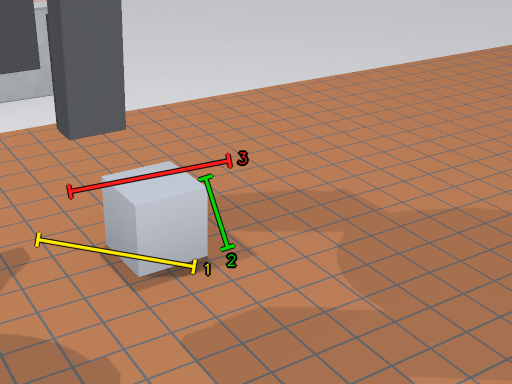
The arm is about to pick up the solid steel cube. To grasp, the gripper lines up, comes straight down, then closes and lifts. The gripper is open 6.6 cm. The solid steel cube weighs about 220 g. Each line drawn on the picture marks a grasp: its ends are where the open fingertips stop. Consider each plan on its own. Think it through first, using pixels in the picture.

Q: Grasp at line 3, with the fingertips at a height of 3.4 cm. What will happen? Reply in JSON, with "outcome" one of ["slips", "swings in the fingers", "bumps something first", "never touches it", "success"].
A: Open fingertips: [69, 191] and [229, 160]
Way in: clear.
Between the pads: nothing. They close 0.3 cm short of it.
Answer: {"outcome": "never touches it"}

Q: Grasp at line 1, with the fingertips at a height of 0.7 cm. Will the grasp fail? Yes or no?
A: Open fingertips: [37, 239] and [194, 266]
Way in: clear.
The fingers overlap it by 2.4 cm from their tips.
They meet a corner or a slope.
That's too steep for friction to hold.
Answer: Yes
